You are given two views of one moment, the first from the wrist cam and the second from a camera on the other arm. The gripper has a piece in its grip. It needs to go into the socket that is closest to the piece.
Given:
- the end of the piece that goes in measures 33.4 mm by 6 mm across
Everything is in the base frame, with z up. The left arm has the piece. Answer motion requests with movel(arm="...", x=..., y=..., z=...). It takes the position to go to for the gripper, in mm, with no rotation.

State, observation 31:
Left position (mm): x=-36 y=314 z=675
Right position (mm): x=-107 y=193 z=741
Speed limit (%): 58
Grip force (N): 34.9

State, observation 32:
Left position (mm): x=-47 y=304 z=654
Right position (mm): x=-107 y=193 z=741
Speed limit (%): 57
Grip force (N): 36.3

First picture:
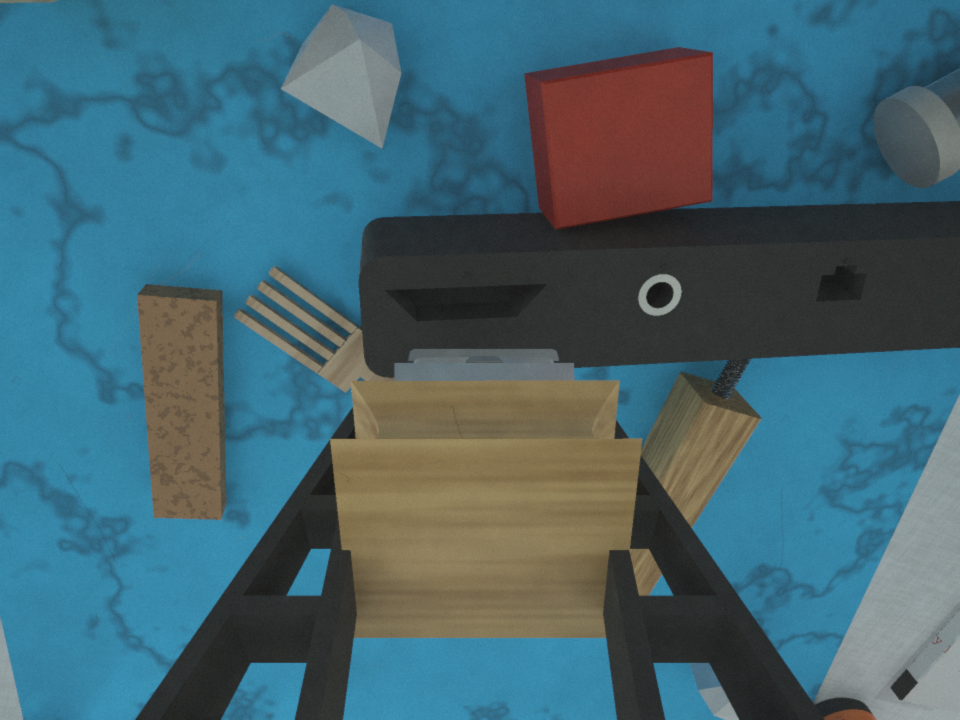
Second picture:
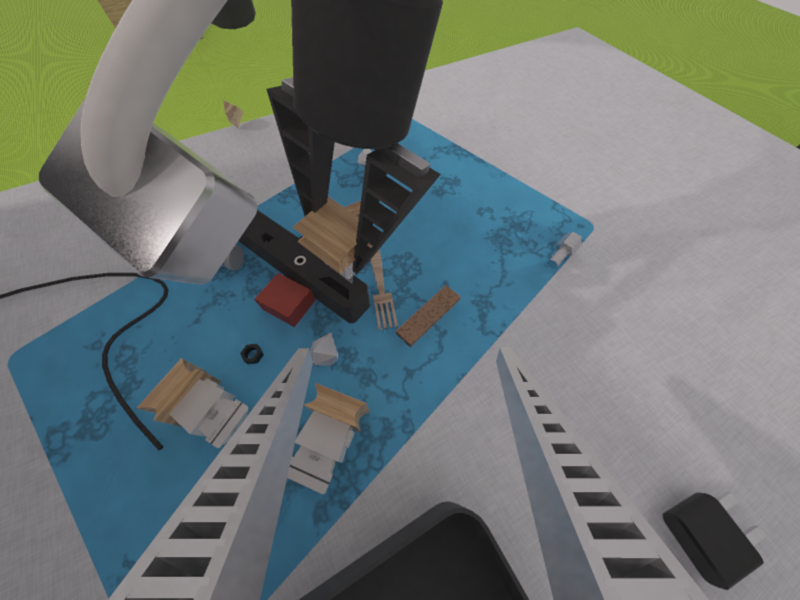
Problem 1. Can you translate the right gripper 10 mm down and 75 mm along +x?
movel(arm="right", x=-32, y=193, z=731)
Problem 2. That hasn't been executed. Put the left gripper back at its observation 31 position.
movel(arm="left", x=-36, y=314, z=675)
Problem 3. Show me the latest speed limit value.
57%
